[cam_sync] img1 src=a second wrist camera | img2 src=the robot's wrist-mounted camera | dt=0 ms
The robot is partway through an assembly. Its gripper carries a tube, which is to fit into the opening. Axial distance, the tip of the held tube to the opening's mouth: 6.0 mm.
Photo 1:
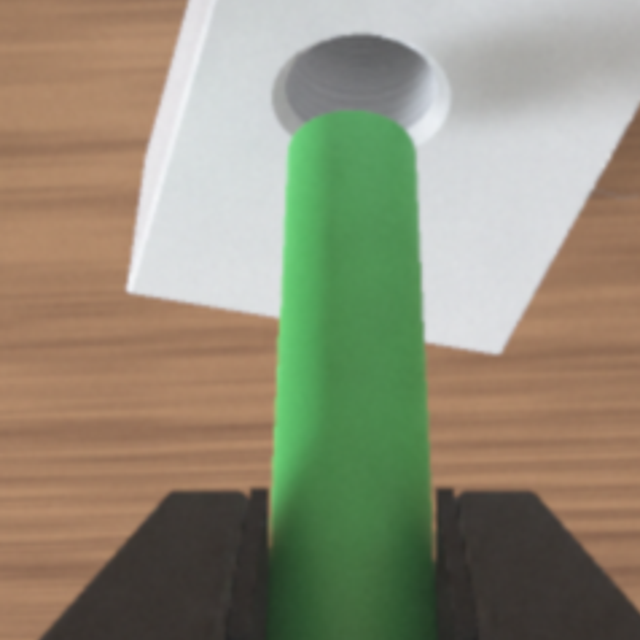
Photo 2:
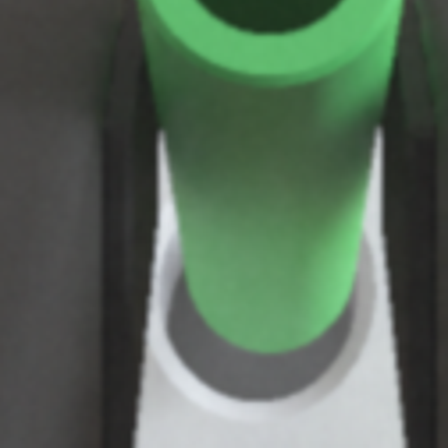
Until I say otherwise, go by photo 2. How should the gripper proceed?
It's lined up and straight, so push it straight in.
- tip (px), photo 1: (351, 155)
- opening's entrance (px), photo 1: (361, 99)
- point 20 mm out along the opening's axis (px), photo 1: (362, 285)
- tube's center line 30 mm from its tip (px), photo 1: (351, 480)
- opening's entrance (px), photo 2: (257, 283)
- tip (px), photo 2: (269, 254)
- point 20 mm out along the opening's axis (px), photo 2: (256, 220)
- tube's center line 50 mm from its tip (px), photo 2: (269, 34)
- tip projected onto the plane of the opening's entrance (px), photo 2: (269, 272)
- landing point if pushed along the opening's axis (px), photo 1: (351, 104)
